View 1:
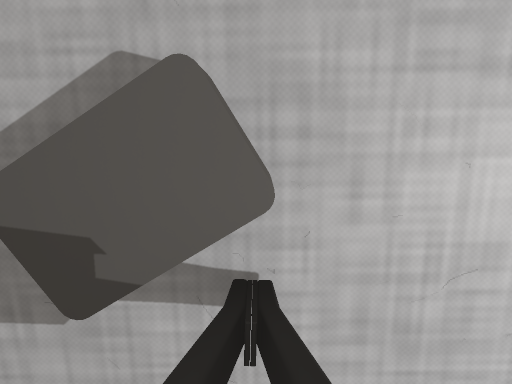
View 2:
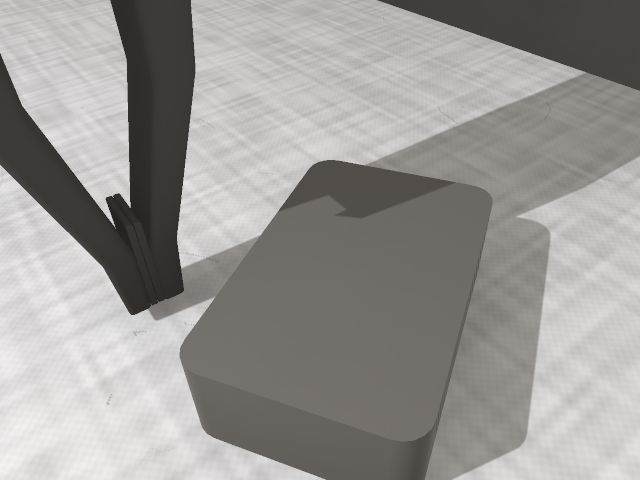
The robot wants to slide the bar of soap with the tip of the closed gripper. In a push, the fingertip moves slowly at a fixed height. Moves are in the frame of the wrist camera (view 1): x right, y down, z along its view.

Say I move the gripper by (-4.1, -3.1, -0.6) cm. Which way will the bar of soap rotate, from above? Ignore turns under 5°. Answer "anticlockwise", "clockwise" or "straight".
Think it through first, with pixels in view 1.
The push goes from (252, 297) to (154, 228).
In view 1, it goes mostly left.
The center of mass is at (138, 190). Projected to the push's height, it's at (145, 187).
The push's line passes below the center of mass.
Pushing left, below the center of mass, turns it clockwise.
Answer: clockwise
